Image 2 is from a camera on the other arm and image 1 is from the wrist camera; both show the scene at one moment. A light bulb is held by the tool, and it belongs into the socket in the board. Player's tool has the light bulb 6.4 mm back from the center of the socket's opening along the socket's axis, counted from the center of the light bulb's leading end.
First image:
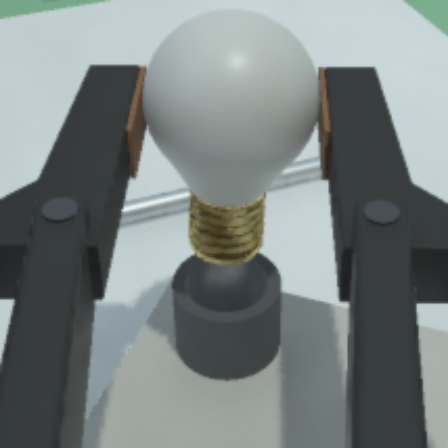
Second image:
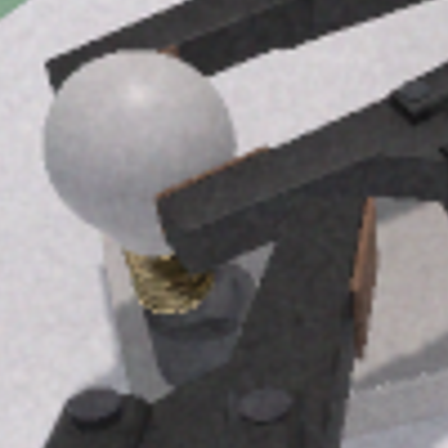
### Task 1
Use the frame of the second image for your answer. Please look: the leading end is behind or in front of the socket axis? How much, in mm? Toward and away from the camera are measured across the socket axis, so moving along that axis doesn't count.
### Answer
2 mm in front

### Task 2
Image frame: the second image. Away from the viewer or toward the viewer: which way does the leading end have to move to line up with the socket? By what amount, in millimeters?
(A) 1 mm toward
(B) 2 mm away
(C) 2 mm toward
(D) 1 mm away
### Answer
B

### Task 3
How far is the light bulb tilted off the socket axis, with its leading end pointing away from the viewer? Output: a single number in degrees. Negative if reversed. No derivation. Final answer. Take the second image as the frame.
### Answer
-3

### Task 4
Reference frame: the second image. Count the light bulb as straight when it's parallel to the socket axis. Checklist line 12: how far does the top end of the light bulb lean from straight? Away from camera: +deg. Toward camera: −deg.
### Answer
3°
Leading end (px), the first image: (225, 241)
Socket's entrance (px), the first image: (226, 282)
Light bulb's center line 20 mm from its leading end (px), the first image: (229, 153)
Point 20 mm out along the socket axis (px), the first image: (225, 196)
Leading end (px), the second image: (175, 285)
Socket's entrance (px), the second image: (200, 299)
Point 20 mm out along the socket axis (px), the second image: (183, 220)
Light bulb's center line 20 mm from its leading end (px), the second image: (154, 200)
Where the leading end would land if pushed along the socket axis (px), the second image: (181, 310)
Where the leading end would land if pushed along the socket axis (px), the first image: (226, 267)
